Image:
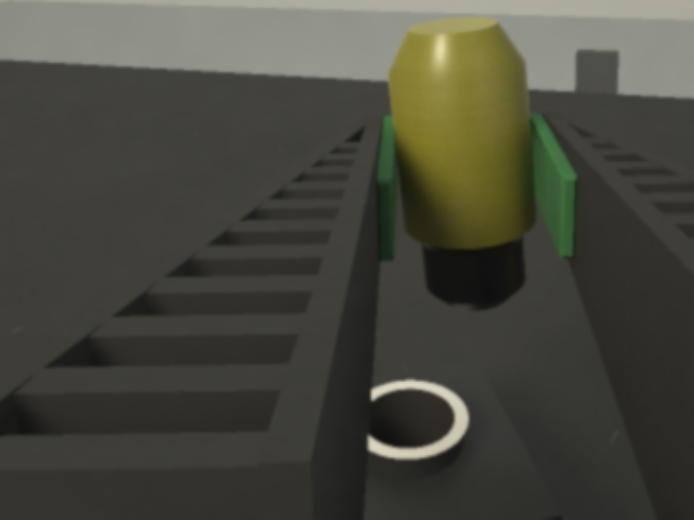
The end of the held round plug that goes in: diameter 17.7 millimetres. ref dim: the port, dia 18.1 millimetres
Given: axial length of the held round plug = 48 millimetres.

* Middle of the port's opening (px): [408, 417]
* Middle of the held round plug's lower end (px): [476, 292]
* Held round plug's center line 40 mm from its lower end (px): [457, 74]
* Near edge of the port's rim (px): [407, 449]
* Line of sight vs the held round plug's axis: 62°
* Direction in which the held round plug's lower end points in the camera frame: [0.10, 0.97, 0.21]
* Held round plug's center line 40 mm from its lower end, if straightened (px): [476, 73]
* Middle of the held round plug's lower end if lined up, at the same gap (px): [405, 277]
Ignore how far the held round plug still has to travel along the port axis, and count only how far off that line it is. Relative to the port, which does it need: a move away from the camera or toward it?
away
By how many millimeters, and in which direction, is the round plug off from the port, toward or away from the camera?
5.8 mm toward the camera
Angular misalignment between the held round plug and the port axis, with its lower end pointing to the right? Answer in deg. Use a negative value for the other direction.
5
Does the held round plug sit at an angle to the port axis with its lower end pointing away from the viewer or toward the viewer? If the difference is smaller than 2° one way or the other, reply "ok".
ok
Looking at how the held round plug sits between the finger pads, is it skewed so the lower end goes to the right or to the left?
Right
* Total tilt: 5°
